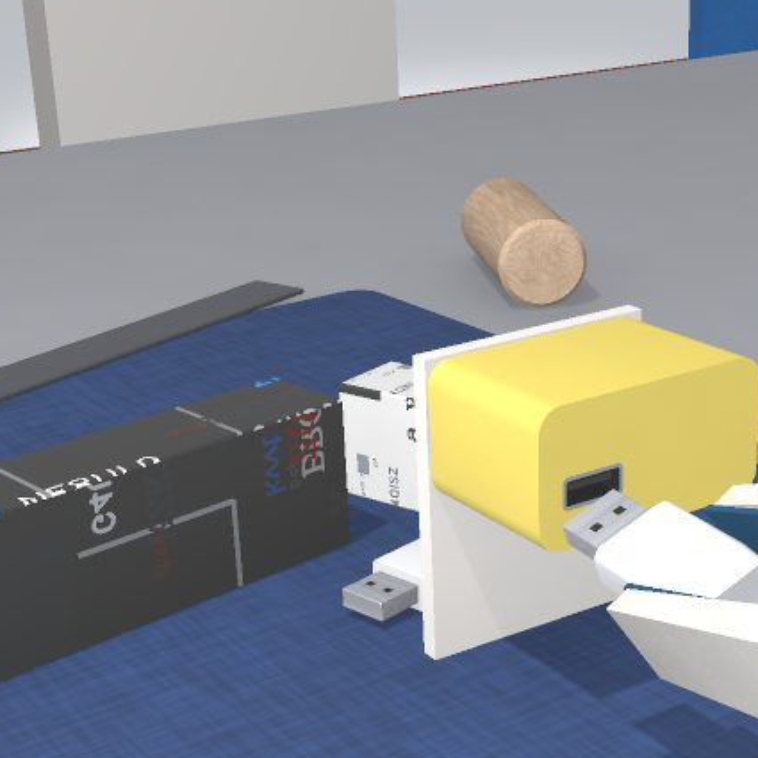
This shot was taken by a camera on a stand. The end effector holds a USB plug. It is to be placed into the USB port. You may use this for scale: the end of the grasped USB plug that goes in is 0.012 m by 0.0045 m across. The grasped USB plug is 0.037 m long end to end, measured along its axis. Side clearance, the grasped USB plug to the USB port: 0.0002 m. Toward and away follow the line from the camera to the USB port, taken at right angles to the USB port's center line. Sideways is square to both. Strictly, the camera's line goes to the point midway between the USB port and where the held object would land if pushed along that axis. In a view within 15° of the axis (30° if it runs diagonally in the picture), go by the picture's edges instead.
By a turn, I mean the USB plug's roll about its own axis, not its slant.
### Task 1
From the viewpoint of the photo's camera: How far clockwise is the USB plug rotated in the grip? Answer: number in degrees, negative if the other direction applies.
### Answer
8
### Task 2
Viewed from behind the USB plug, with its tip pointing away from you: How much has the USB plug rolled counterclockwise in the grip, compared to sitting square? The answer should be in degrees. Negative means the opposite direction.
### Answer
-8
